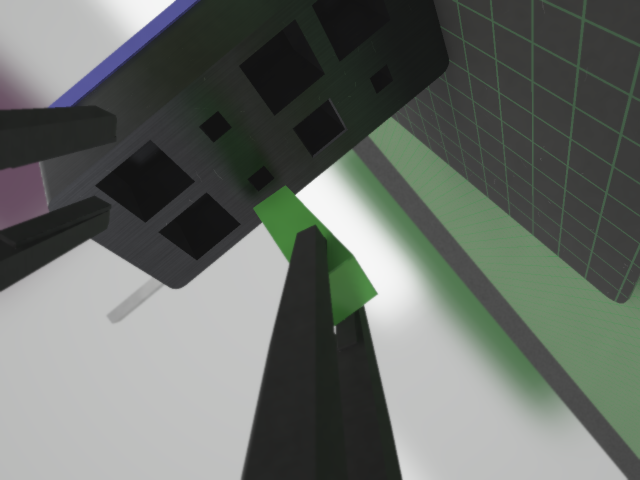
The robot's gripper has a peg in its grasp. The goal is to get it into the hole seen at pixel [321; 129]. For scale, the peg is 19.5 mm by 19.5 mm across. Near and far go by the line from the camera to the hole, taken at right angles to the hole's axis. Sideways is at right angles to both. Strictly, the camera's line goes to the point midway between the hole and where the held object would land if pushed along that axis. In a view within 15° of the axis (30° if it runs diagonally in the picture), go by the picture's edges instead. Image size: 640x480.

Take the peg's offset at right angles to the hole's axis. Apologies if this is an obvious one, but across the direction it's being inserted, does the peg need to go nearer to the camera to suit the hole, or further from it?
nearer

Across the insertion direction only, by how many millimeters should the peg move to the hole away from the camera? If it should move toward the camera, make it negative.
-11 mm

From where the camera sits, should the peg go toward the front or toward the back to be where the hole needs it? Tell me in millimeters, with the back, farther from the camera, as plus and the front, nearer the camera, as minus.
-11 mm

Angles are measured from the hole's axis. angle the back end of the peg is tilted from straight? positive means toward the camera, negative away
+21°

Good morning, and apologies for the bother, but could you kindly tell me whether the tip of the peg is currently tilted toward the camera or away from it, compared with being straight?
Away

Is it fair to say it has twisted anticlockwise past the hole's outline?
No

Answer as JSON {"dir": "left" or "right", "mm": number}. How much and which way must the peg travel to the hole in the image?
{"dir": "right", "mm": 42}
